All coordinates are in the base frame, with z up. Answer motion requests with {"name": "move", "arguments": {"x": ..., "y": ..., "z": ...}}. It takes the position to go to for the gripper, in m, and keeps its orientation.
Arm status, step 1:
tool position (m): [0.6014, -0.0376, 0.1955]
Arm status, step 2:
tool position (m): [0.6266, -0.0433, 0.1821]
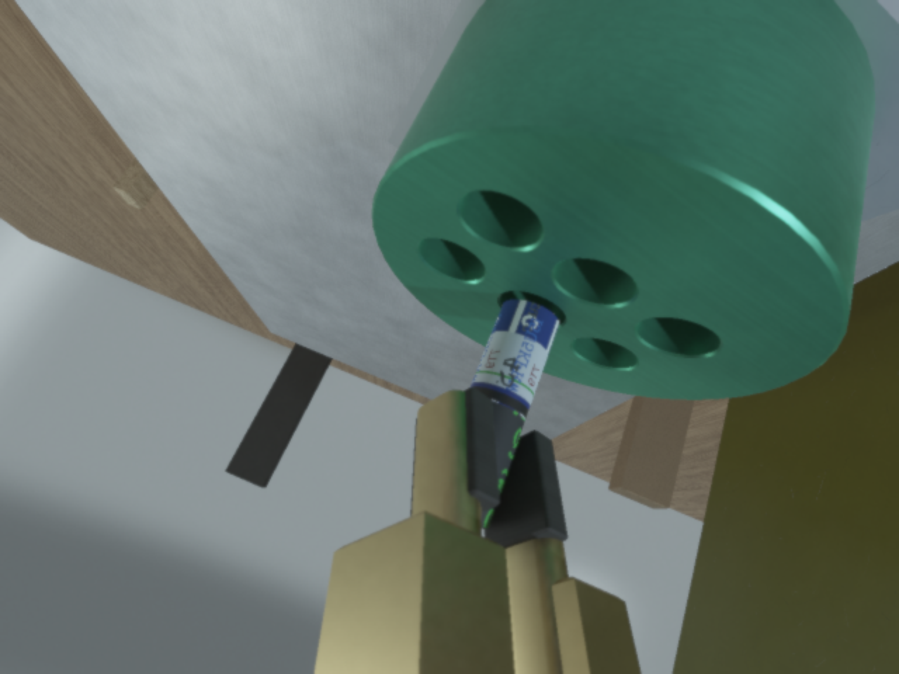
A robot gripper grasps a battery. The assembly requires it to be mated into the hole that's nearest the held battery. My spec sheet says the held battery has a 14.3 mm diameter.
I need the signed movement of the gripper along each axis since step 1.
[0.0252, -0.0057, -0.0134]
